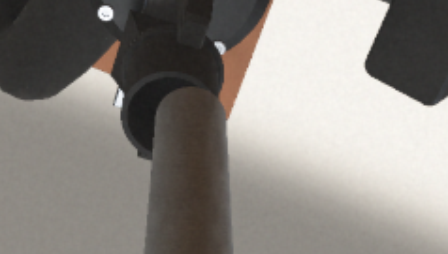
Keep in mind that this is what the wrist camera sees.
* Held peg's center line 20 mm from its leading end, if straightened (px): (190, 165)
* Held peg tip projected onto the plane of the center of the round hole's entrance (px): (191, 100)
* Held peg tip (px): (190, 119)
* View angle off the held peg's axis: 25.3°
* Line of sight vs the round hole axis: 25.2°
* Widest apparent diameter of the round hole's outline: 87 px
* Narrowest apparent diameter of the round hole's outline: 78 px
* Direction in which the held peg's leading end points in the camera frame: [-0.01, -0.53, 0.85]
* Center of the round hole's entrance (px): (170, 117)
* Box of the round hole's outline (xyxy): [127, 77, 213, 156]
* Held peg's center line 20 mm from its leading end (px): (190, 165)
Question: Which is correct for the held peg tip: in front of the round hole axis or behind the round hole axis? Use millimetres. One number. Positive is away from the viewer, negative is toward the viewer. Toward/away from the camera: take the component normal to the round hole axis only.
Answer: -4.2
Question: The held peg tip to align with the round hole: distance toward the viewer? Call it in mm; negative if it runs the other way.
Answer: -4.2
